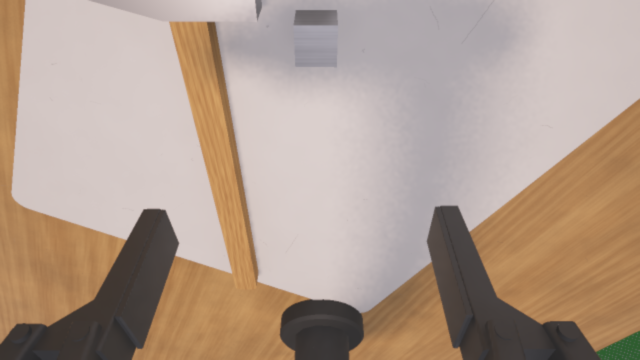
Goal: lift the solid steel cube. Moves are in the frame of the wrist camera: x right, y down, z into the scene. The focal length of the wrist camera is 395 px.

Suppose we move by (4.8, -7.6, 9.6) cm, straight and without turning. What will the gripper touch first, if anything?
Nothing
